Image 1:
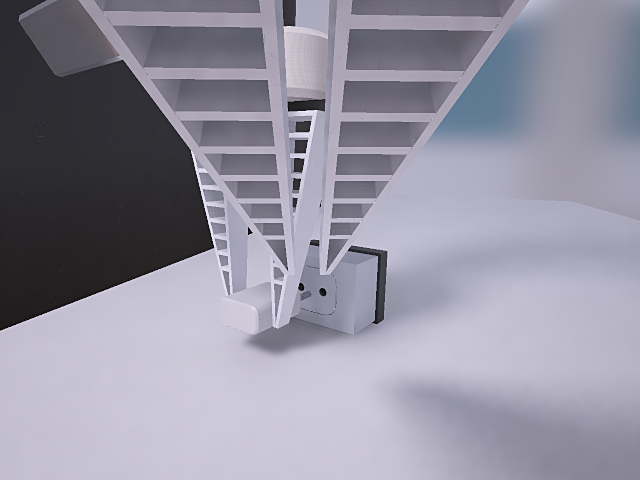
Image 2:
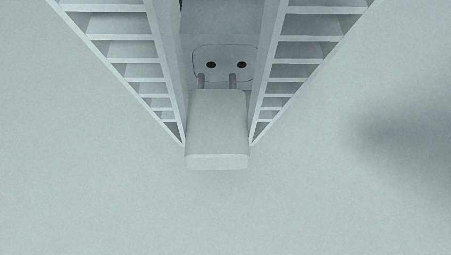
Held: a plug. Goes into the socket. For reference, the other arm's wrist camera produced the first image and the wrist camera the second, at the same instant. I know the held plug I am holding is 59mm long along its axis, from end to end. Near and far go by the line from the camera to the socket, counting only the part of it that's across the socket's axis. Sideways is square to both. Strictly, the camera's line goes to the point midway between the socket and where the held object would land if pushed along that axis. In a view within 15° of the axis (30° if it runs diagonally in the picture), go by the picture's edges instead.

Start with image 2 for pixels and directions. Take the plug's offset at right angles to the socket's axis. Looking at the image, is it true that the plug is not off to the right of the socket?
Yes
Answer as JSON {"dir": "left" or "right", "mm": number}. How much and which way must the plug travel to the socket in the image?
{"dir": "right", "mm": 6.0}
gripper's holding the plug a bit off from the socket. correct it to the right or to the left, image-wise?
to the right
